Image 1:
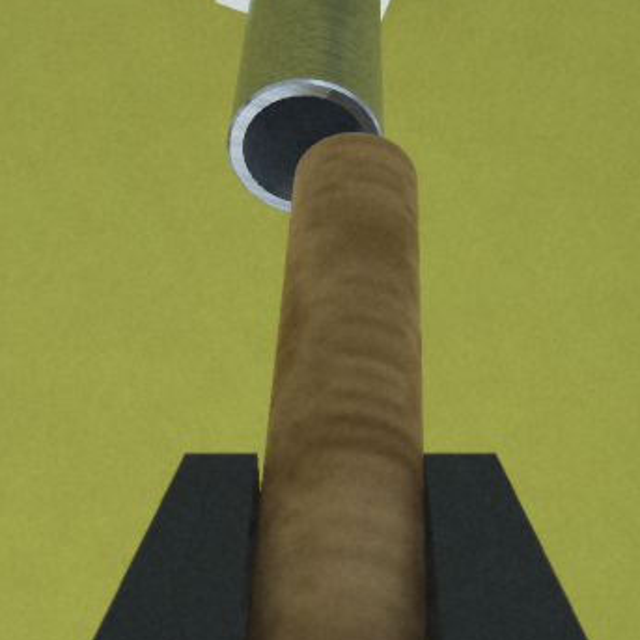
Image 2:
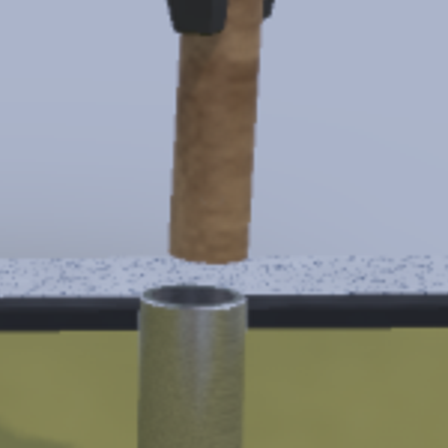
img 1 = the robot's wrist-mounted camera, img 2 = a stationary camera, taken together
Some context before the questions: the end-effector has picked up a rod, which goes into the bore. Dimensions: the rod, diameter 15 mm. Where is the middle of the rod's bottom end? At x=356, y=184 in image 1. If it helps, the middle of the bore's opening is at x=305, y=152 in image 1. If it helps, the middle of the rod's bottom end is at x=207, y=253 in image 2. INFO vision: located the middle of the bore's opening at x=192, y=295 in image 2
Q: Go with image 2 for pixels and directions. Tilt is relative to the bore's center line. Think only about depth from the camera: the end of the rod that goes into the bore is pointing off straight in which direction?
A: Away from the camera
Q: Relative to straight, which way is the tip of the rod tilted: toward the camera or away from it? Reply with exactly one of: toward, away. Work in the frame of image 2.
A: away
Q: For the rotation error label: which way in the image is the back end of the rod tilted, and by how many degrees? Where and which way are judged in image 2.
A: Right, 2°
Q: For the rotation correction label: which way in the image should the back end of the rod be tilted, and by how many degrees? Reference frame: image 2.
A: Left, 2°
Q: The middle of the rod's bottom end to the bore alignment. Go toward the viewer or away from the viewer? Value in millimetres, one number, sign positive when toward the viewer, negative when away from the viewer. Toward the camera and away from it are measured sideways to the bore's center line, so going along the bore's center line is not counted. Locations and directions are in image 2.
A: +5.7
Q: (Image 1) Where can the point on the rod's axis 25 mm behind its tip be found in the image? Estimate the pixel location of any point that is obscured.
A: x=349, y=332
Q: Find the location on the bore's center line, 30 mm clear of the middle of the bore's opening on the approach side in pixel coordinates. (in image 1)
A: x=295, y=311
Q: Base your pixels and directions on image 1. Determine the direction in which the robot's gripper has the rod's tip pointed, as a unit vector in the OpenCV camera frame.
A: [0.04, -0.75, 0.66]
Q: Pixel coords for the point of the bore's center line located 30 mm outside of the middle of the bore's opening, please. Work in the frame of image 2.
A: x=196, y=135
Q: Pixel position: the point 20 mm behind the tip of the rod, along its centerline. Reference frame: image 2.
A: x=213, y=149
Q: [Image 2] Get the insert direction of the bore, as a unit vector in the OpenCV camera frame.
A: [0.00, 0.99, 0.16]
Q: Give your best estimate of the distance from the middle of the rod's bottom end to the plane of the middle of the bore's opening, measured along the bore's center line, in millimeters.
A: 6.8 mm
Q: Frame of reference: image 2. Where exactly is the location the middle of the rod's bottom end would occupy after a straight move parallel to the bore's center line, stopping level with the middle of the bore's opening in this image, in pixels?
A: x=207, y=289
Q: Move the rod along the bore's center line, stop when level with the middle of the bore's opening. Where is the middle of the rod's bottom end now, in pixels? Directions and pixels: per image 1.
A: x=356, y=153
